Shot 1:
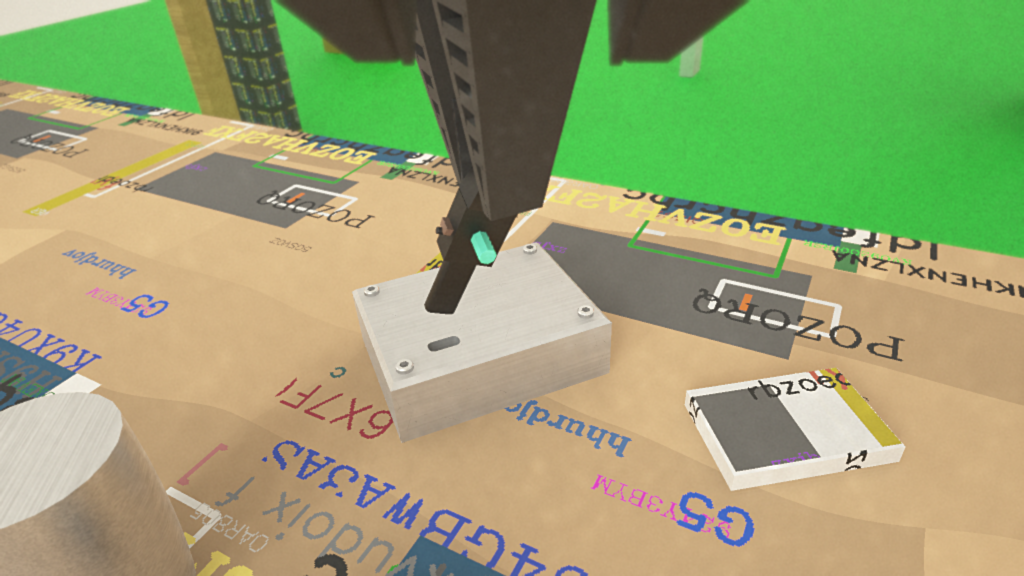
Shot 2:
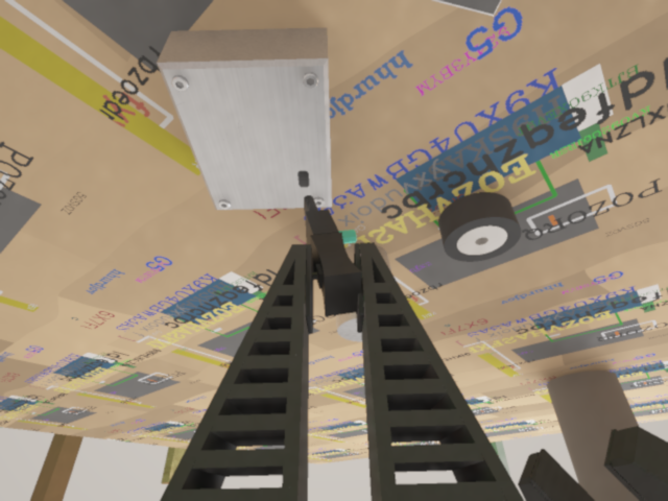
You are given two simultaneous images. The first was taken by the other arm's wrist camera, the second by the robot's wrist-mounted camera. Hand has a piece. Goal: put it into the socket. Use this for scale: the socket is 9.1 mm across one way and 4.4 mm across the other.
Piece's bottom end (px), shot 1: x=439, y=309
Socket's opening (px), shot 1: x=443, y=343
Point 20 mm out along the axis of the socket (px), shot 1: x=435, y=283
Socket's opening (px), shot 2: x=303, y=179
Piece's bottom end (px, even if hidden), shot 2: x=308, y=205
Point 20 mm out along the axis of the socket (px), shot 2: x=302, y=218
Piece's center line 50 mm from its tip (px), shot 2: x=337, y=281
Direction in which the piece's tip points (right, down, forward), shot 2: [-0.21, -0.50, 0.84]
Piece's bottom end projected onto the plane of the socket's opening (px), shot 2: x=309, y=180
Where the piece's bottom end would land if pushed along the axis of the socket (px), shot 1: x=444, y=348

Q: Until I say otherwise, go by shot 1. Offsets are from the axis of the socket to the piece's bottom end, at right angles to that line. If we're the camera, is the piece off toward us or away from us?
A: toward us

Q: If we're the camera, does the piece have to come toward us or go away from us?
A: away from us

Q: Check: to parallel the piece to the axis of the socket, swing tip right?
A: Yes

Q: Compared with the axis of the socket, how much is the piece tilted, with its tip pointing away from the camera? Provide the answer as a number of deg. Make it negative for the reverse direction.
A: 7
